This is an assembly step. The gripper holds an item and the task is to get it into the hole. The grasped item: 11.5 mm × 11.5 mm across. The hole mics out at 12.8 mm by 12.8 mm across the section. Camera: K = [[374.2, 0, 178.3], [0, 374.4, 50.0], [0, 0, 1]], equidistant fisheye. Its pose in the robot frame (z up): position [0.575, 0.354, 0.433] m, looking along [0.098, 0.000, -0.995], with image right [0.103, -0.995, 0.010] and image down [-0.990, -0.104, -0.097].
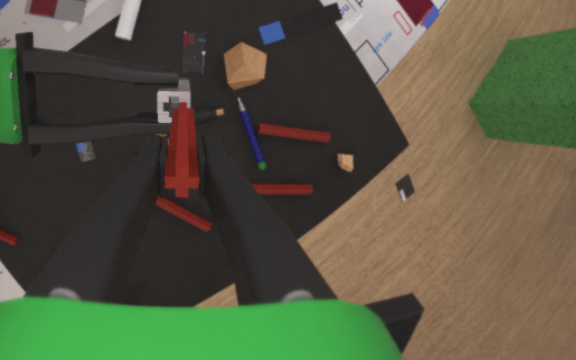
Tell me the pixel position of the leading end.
(183, 111)
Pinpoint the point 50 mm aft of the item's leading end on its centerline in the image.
(182, 142)
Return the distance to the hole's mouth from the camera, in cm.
22.2 cm
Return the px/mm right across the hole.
1.7
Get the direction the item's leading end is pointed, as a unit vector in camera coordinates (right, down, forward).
[0.02, -0.11, 0.99]
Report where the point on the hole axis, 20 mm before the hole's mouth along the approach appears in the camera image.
(173, 116)
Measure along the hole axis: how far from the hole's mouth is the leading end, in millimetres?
Hard to tell from this far: probably 0 to 15 mm. A closer look would help.
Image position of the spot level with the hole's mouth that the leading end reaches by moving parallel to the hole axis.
(183, 107)
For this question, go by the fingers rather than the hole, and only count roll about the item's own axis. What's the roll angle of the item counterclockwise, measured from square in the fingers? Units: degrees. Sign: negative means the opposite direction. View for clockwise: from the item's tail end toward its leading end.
0
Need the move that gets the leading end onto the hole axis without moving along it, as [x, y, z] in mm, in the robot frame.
[-0.2, 5.5, 0.0]
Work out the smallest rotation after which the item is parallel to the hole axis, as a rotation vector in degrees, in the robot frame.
[0, 0, 0]
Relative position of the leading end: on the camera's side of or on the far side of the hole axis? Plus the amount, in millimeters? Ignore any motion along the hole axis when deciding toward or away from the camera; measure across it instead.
Far side, 0.1 mm
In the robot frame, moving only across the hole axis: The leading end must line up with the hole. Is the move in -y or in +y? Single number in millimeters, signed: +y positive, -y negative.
+5.5
